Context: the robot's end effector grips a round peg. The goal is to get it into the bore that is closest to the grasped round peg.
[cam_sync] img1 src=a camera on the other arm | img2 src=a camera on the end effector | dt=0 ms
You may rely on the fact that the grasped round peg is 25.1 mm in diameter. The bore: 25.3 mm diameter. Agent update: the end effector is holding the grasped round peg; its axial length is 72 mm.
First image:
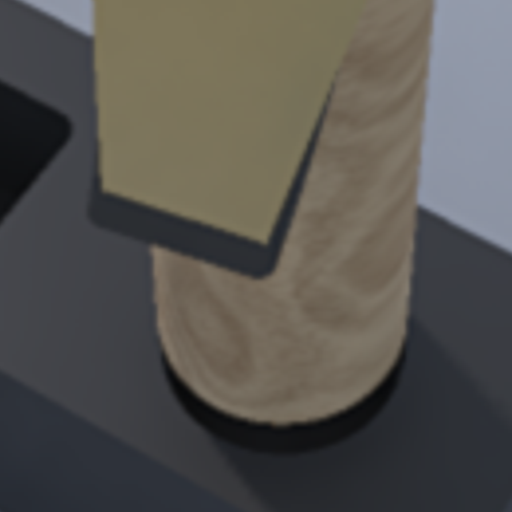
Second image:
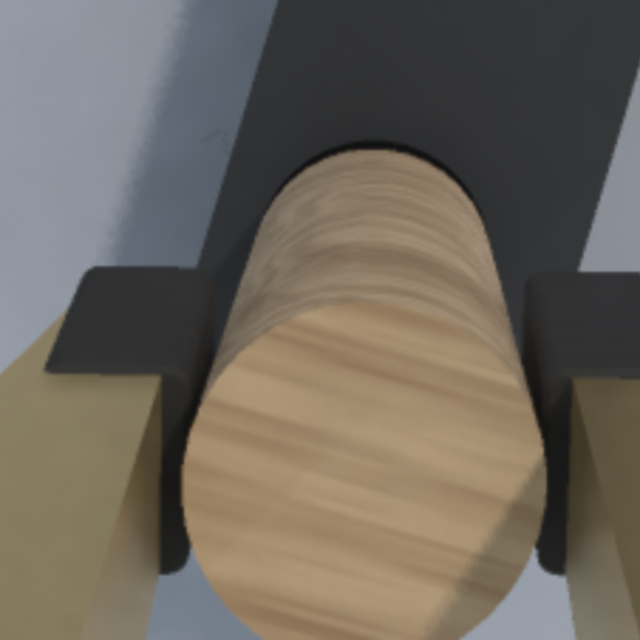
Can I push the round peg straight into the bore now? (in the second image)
Yes. It's lined up and straight, so slide it straight in.
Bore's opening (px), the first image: (283, 342)
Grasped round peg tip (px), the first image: (282, 309)
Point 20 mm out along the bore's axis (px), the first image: (284, 239)
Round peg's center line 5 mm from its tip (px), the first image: (282, 284)
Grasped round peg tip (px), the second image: (371, 269)
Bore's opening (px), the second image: (372, 257)
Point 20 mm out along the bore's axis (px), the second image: (371, 298)
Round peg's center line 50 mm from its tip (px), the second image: (367, 397)
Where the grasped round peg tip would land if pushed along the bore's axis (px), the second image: (372, 256)
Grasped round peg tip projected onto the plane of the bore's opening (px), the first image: (282, 342)
